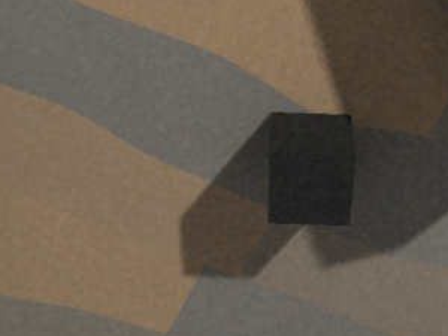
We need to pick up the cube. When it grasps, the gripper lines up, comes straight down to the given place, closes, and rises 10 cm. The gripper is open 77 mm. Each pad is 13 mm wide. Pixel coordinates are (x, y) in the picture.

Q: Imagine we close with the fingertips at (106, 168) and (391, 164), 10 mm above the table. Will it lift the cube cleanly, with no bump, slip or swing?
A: Yes
